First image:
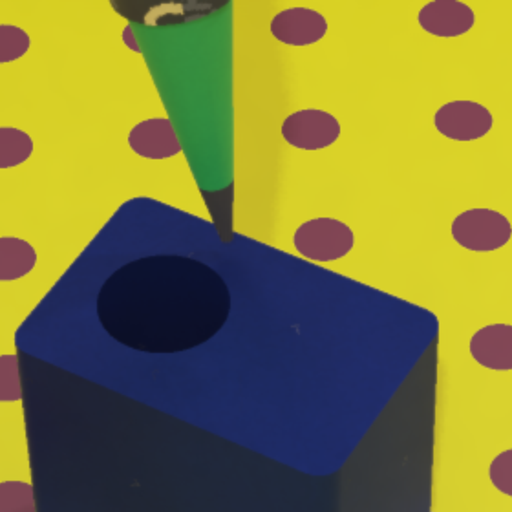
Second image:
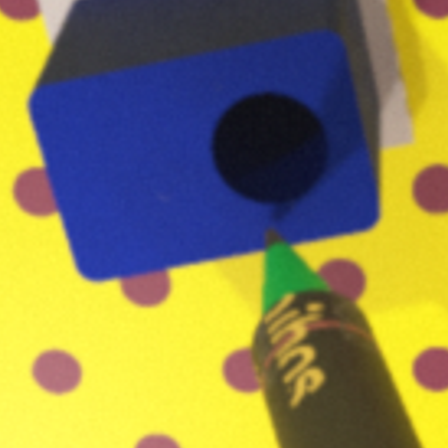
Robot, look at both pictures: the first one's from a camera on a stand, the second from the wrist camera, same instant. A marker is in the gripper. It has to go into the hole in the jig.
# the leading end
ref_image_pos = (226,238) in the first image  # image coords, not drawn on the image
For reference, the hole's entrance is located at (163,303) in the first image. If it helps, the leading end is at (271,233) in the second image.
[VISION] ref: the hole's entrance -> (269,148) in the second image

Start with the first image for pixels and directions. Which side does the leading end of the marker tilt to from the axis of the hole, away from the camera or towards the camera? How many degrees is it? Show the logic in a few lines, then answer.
If it were straight, the marker would be seen about 44° from end-on
It's seen about 52° from end-on
Its back end leans 52 - 44 = 8° away from the camera, so its leading end points towards the camera
=> Towards, 8°
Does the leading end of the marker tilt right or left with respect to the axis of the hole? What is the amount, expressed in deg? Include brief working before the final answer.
Leading end at (226,238)
30 mm back along its center line: (189,53)
If it were straight, that would be at (220,70)
The difference has a component of 30.8 px left
At about 7.99 px/mm, that's 30.8 / 7.99 = 3.9 mm
Its back end leans asin(3.9 / 30) = 7° that way, so its leading end points right
=> Right, 7°
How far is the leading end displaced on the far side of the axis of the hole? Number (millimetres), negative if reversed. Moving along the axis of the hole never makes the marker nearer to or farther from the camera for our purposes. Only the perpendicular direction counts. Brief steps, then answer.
The first image: leading end at (226,238), hole at (163,303)
The second image: leading end at (271,233), hole at (269,148)
Let g be the gap along the axis, d the offset away from the first image's camera, and s the offset to the right in the first image
s ≈ 8.8 mm
In the first image it looks 8.0 mm out along the axis: 0.68 g + 0.73 d - 0.01 s = 8.0
In the second image it looks 1.9 mm across the axis (right is positive): 0.8 d - 0.6 s = 1.9
Solving: g = 2.3 mm, d = 9.0 mm
=> 9.0
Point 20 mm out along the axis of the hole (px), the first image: (156,195)
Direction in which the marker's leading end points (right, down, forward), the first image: [0.14, 0.72, 0.68]
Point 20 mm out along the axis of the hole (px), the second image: (263,198)
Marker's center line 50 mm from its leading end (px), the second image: (323,378)
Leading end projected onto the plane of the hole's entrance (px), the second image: (271,227)
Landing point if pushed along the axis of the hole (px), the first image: (227,251)
